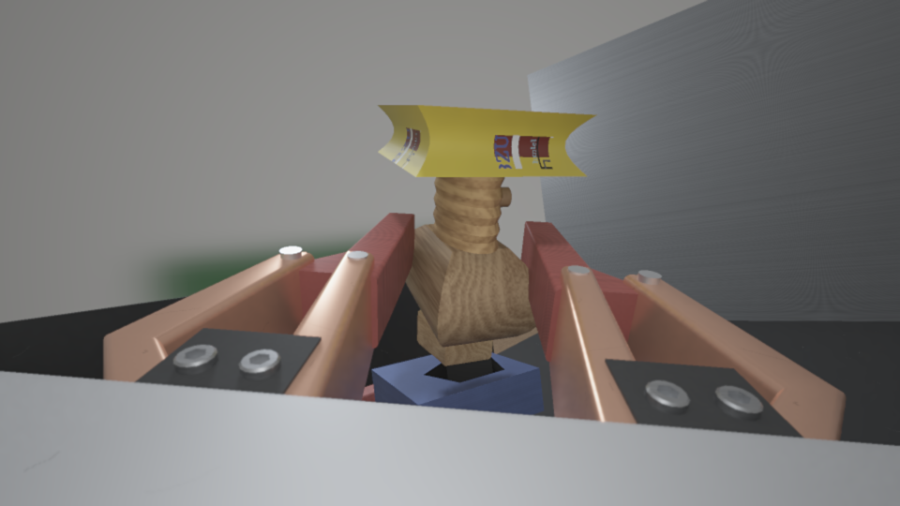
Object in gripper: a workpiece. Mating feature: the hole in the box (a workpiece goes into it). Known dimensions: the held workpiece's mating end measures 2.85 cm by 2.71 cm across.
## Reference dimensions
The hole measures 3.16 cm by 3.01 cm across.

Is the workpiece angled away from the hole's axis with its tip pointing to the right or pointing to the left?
Left

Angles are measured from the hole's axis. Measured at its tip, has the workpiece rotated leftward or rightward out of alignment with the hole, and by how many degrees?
Leftward, 9°

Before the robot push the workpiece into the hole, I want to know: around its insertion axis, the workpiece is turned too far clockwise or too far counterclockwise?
Too far clockwise

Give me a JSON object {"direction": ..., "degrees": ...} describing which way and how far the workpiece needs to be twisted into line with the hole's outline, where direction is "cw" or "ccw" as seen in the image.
{"direction": "ccw", "degrees": 10}

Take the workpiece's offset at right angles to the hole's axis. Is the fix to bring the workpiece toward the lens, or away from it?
Away from the lens, 6.1 mm.

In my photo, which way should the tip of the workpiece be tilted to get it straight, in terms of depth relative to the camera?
Toward the camera

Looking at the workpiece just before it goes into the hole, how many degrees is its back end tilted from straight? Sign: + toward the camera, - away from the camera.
+19°
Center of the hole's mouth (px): (464, 368)
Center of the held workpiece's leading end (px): (456, 345)
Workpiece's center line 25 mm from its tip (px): (460, 284)
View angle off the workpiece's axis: 58°
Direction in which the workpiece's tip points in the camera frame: [-0.05, 0.94, 0.33]
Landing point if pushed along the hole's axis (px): (459, 373)
